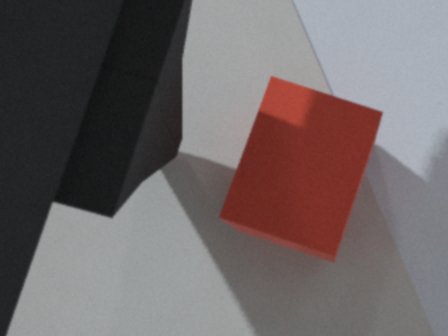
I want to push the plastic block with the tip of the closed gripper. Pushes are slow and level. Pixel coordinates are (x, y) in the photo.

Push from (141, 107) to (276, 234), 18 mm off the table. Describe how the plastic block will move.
It slides, and turns counterclockwise by about 40° (seen from above).
